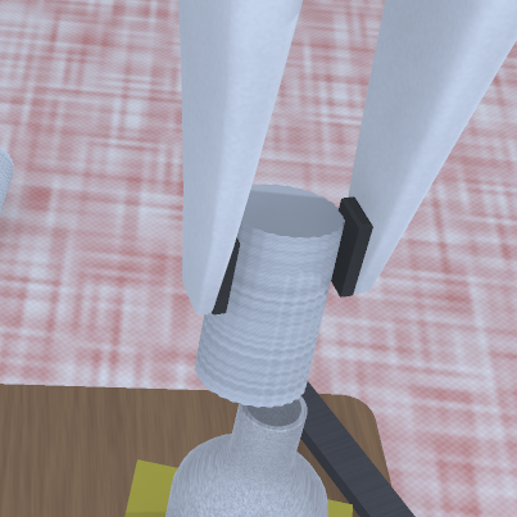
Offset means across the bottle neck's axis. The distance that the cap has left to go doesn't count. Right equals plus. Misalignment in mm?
-4.9 mm
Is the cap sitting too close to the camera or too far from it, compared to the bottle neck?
Too far
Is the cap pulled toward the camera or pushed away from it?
pushed
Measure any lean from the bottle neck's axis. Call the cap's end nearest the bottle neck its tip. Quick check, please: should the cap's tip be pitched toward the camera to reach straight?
No
